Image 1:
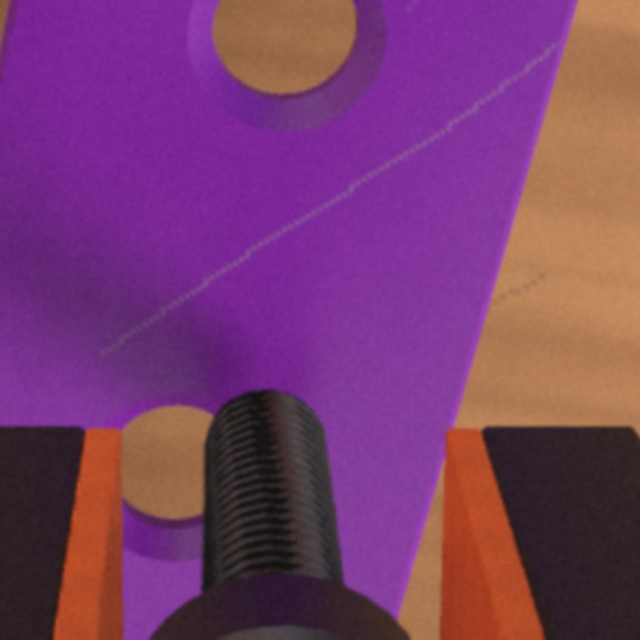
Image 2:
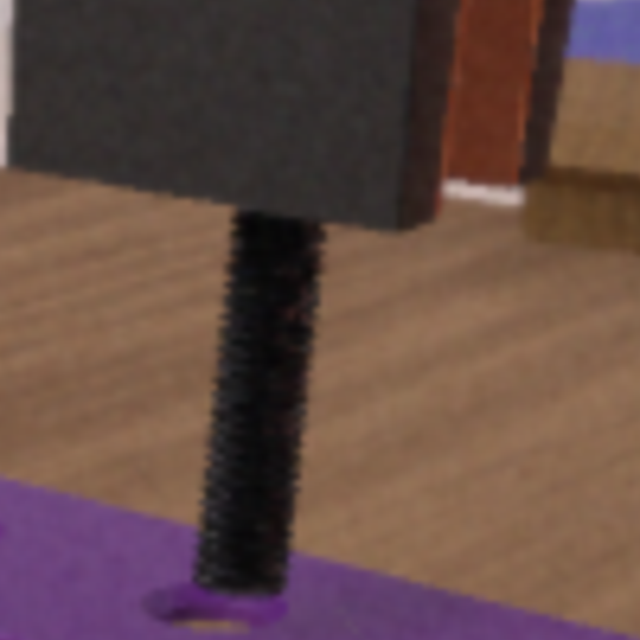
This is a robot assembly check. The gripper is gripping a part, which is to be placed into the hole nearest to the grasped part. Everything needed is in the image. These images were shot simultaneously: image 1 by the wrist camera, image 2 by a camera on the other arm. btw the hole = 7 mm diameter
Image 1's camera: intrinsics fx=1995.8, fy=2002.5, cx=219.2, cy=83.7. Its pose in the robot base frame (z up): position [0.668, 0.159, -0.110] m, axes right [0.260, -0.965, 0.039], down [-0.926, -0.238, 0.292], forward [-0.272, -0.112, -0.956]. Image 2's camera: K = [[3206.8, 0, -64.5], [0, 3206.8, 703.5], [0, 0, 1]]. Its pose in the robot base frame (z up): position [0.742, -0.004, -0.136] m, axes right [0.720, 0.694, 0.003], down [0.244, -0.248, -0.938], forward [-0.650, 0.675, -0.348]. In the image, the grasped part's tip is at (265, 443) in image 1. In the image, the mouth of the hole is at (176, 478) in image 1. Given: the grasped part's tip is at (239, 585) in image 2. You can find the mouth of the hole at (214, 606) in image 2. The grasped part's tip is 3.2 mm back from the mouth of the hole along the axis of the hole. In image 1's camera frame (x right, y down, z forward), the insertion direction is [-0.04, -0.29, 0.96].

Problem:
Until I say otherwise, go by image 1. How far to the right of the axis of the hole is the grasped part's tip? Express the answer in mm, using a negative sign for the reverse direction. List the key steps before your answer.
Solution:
Tip at (265, 443), hole at (176, 478)
Gap along the axis ≈ 3.2 mm
Pushed straight in, it lands at (261, 413)
Its miss has a component of 90.2 px to the right
Scale that way ≈ 19.97 px/mm
Offset = 90.2 / 19.97 = 4.5 mm
=> 4.5
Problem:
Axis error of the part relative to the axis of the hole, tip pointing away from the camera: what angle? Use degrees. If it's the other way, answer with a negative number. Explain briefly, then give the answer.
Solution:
If it were straight, the part would be seen about 27° from end-on
It's seen about 24° from end-on
Its rear end leans 27 - 24 = 3° nearer to the camera, so its tip points further from the camera
=> 3
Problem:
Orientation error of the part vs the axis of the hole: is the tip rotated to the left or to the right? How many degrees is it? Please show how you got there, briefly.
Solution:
Tip at (265, 443)
10 mm back along its center line: (270, 538)
If it were straight, that would be at (279, 549)
The difference has a component of 8.0 px to the left
At about 22.98 px/mm, that's 8.0 / 22.98 = 0.3 mm
Its rear end leans asin(0.3 / 10) = 2° that way, so its tip points to the right
=> Right, 2°
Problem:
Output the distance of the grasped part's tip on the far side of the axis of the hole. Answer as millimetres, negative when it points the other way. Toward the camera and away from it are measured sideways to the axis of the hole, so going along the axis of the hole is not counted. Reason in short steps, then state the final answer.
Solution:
Image 1: tip at (265, 443), hole at (176, 478)
Image 2: tip at (239, 585), hole at (214, 606)
Let g be the gap along the axis, d the offset away from image 1's camera, and s the offset to the right in image 1
s ≈ 4.5 mm
In image 1 it looks -1.5 mm out along the axis: 0.47 g + 0.88 d - 0.04 s = -1.5
In image 2 it looks 1.3 mm out along the axis: 0.95 g + 0.11 d - 0.3 s = 1.3
Solving: g = 3.2 mm, d = -3.2 mm
=> -3.2
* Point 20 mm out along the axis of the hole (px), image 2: (225, 292)
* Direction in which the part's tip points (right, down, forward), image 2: [-0.07, 0.94, 0.34]
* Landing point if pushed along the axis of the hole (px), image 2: (237, 634)
